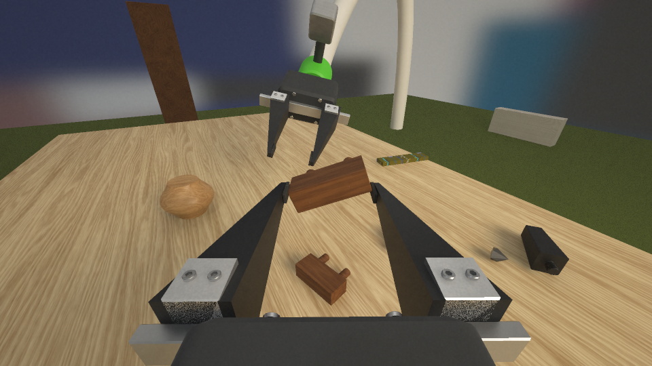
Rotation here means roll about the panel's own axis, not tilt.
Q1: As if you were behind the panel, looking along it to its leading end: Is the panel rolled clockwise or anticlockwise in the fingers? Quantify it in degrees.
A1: 19.8° anticlockwise
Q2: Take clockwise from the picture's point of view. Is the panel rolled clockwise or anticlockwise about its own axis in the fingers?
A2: anticlockwise
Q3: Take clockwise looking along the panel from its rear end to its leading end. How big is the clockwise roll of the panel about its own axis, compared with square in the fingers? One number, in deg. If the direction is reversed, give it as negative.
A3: -19.8
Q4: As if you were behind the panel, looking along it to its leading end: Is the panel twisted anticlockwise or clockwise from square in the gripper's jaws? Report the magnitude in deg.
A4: 19.8° anticlockwise
